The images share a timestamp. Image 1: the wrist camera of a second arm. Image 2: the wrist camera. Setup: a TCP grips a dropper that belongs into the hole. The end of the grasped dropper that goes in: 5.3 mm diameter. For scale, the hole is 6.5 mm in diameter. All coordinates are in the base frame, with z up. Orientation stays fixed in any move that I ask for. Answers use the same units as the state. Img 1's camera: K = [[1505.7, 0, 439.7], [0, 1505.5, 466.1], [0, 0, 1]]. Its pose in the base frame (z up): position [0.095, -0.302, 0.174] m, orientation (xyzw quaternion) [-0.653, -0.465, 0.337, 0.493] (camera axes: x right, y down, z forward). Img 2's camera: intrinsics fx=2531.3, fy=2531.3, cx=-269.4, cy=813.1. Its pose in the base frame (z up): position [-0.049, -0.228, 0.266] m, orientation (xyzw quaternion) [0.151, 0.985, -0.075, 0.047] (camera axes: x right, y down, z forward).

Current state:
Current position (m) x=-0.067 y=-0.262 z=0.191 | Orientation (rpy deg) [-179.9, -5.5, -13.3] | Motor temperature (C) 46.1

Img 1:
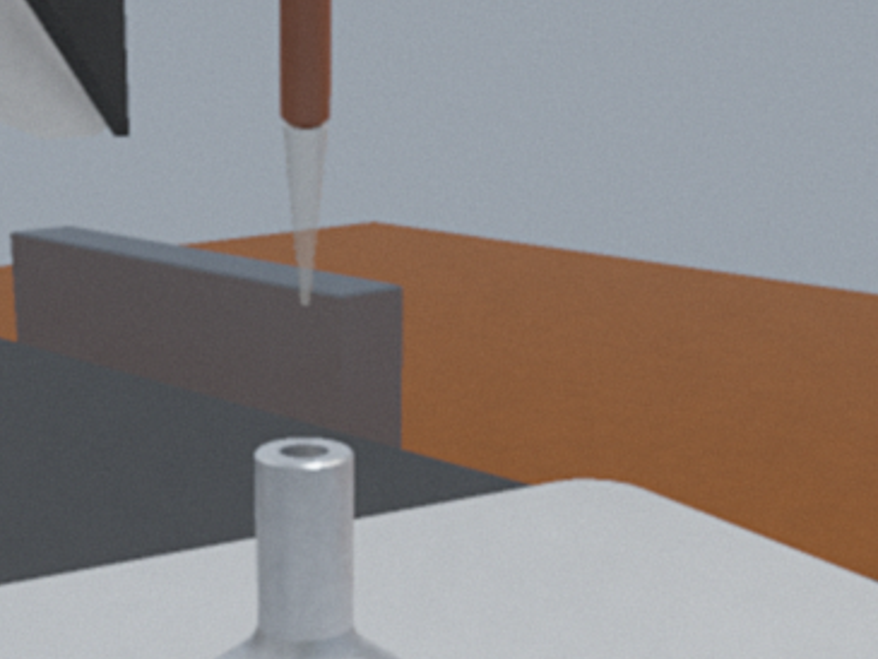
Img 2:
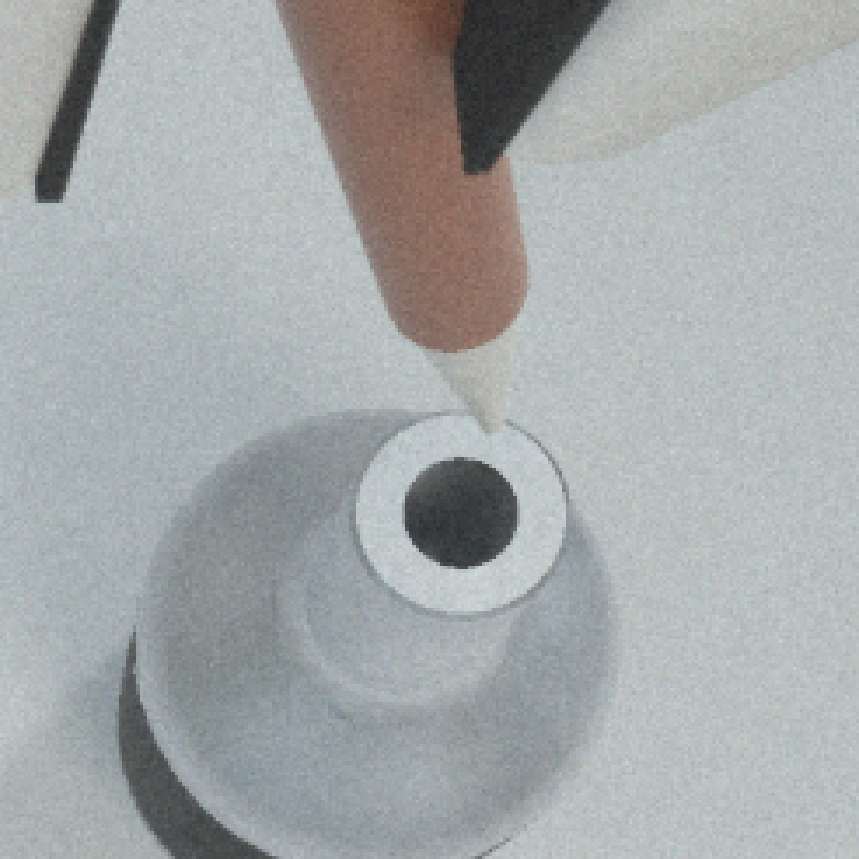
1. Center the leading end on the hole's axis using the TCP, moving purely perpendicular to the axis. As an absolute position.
x=-0.069 y=-0.262 z=0.191
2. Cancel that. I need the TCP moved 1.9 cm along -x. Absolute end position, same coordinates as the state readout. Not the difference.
x=-0.086 y=-0.262 z=0.191
